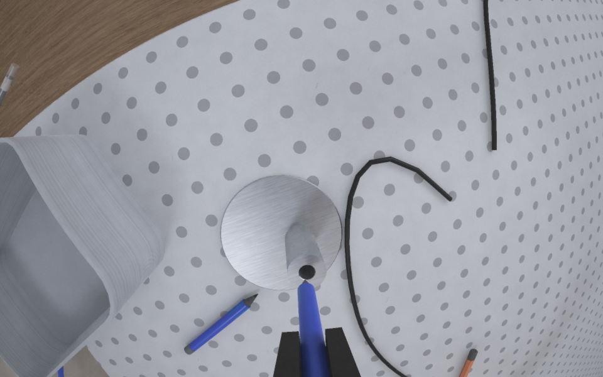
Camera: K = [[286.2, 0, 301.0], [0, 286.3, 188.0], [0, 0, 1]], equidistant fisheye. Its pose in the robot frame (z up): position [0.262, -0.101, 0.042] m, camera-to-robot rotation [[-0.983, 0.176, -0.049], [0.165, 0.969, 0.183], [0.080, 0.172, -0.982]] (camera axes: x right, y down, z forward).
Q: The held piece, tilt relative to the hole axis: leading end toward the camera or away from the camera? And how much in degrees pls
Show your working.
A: If it were straight, the held piece would be seen about 29° from end-on
It's seen about 24° from end-on
Its tail end leans 29 - 24 = 5° toward the camera, so its leading end points away from the camera
Answer: Away, 5°

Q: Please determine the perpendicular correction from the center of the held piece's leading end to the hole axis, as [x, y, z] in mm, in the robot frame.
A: [-1.9, -0.9, 0.0]

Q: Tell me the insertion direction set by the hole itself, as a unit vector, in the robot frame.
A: [0.00, 0.00, -1.00]

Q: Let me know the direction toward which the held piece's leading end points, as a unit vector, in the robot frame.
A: [-0.03, 0.08, -1.00]

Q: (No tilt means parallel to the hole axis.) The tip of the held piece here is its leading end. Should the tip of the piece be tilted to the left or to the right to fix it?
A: The tip should be tilted to the left.

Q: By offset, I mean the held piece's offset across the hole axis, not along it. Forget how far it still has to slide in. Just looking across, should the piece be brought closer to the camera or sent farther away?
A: closer

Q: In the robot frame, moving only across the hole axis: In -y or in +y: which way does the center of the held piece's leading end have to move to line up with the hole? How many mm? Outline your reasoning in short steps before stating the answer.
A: Move right ≈ 1.9 mm, along [-1.00, -0.02, 0.00]
Move away from the camera ≈ -0.9 mm, along [-0.02, 1.00, 0.00]
y: 1.9 × -0.02 + -0.9 × 1.0 = -0.9 mm
Answer: -y, 0.9 mm

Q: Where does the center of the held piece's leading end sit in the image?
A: [304, 280]

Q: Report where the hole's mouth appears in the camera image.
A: [307, 272]

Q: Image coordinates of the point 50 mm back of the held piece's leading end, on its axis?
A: [311, 336]

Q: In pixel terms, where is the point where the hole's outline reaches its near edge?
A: [305, 265]

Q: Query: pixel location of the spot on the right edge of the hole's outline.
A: [315, 270]

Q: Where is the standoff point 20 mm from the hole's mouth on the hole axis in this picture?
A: [311, 291]

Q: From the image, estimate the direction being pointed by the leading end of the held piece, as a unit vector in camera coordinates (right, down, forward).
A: [-0.04, -0.09, 0.99]

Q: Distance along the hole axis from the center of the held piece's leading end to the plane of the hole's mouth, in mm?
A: 6.3 mm

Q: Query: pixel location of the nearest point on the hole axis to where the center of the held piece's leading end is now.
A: [308, 278]

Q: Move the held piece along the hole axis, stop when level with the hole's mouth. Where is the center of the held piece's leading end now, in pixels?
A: [303, 274]
